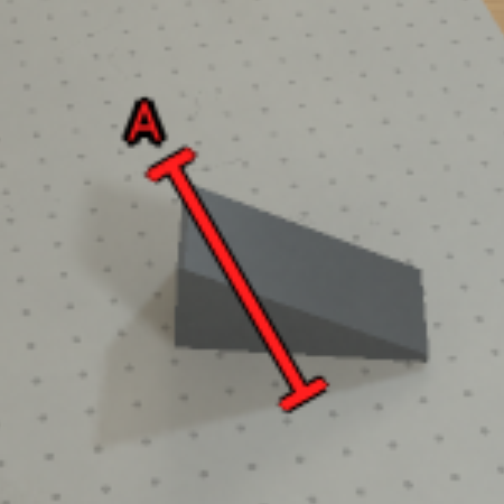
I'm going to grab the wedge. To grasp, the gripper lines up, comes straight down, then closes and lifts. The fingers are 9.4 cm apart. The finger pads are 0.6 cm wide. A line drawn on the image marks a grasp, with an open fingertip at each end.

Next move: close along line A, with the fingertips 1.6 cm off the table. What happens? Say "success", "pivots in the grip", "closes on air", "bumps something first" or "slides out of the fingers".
success
